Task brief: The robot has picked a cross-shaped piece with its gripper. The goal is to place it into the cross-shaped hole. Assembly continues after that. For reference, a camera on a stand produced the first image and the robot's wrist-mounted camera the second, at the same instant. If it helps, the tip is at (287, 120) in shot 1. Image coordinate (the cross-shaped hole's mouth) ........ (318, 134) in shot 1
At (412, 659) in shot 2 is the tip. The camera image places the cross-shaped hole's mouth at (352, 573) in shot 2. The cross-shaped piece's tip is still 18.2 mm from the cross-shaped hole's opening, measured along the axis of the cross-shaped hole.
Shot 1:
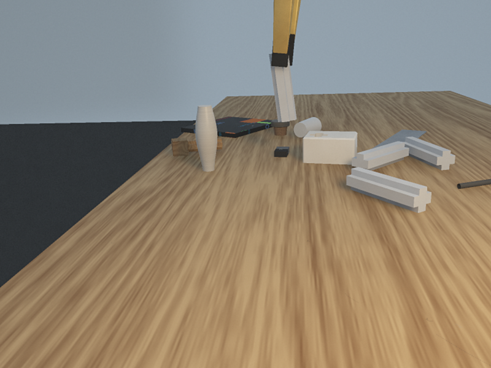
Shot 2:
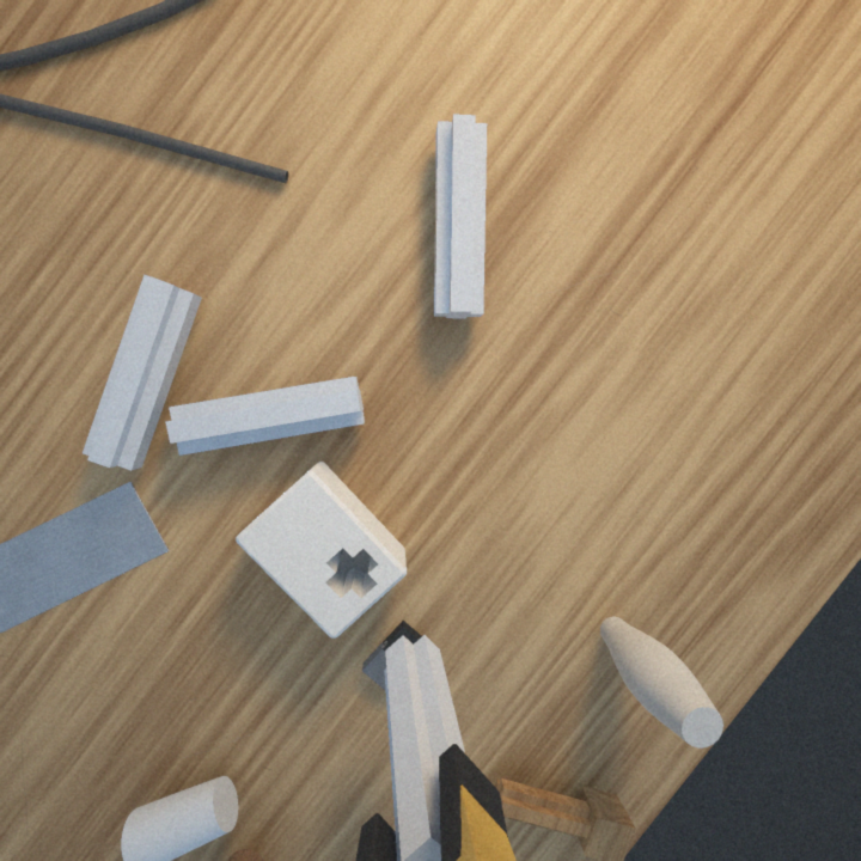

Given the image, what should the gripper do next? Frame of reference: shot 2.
Swing the cross-shaped piece's back end 4° left and 6° to the near side, pivoting on its tip. Shift the cross-shaped piece 29 mm left and 30 mm to the near side. Then slide it straight in.

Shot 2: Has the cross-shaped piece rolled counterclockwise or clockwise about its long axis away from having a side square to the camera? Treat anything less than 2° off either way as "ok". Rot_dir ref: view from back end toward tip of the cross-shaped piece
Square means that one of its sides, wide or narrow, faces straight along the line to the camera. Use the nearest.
counterclockwise
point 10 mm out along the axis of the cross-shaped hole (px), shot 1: (318, 127)
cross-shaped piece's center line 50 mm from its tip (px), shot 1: (282, 82)
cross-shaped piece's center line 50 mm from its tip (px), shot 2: (426, 754)
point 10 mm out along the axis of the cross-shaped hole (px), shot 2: (350, 581)
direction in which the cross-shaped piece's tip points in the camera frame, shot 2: [-0.13, -0.19, 0.97]
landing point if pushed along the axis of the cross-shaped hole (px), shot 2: (410, 639)
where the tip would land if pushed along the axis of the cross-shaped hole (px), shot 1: (287, 134)

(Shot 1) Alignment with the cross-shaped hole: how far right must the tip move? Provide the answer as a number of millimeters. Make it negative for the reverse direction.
41
